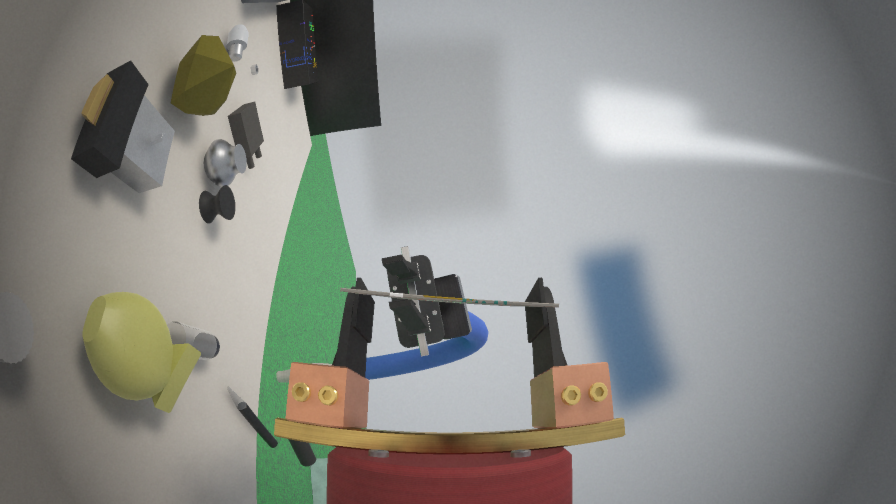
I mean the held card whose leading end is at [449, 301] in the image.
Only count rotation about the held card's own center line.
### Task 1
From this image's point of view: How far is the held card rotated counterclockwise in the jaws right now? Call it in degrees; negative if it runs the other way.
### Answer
-4

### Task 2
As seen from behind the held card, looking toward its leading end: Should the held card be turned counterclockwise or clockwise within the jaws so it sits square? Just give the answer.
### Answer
Counterclockwise

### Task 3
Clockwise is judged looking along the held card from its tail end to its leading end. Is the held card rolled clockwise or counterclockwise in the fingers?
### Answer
Clockwise
